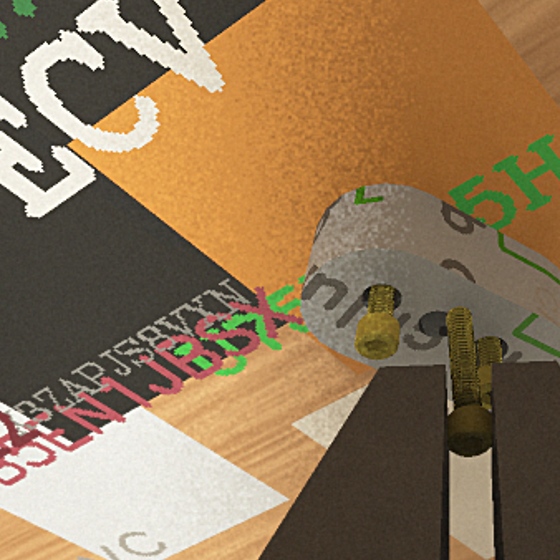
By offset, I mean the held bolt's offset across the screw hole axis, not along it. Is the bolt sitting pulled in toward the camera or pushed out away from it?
Pulled in toward the camera, 2.1 mm.
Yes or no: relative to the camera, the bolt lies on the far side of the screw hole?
No
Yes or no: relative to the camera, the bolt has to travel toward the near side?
No
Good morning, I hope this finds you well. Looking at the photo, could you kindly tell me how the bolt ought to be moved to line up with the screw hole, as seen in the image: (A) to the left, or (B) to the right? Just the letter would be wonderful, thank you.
A
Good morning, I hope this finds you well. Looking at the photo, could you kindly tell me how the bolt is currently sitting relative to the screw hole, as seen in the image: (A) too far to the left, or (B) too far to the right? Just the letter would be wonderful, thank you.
B
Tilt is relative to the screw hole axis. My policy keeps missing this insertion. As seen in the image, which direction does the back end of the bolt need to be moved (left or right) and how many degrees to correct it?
Left, 4 degrees
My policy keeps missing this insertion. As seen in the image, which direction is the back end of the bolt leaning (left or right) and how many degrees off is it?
Right, 4 degrees
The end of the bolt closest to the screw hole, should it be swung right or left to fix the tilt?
It should be swung right.
